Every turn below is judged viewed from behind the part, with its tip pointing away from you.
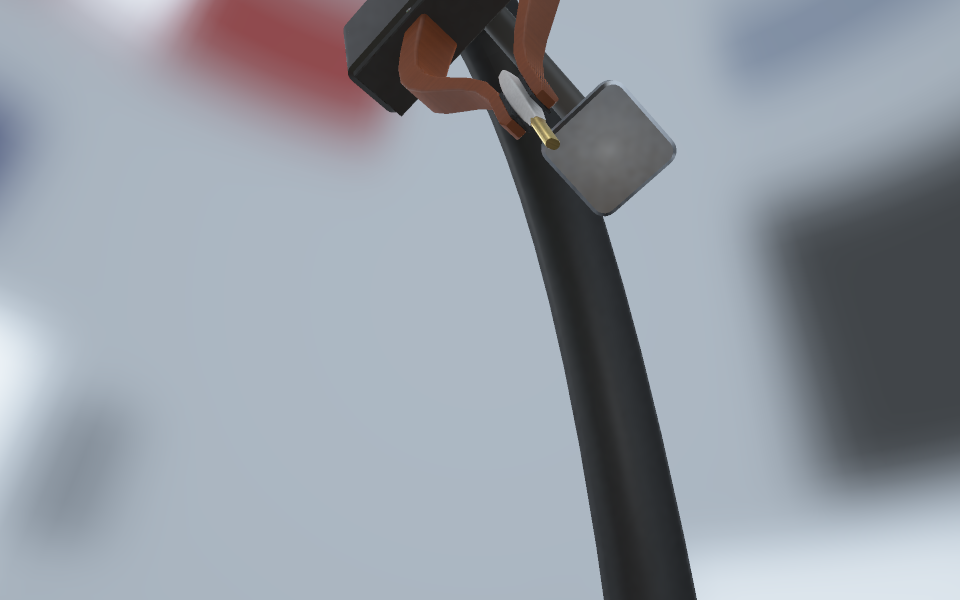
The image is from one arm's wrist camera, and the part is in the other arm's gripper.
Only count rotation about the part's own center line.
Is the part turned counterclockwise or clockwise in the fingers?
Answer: clockwise
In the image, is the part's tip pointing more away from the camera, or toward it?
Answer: toward
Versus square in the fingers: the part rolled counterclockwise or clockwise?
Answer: clockwise
